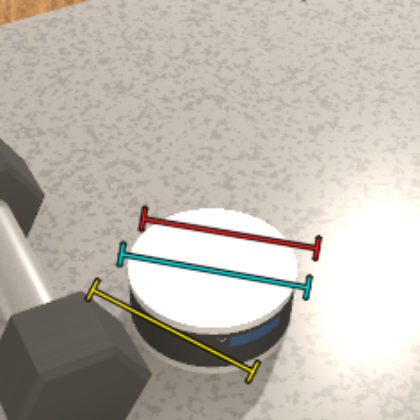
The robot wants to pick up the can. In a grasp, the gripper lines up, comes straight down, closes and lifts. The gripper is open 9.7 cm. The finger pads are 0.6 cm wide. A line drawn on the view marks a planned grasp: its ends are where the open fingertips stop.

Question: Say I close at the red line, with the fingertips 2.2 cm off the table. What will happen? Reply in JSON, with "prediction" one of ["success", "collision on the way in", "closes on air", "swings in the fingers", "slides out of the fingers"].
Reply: {"prediction": "slides out of the fingers"}
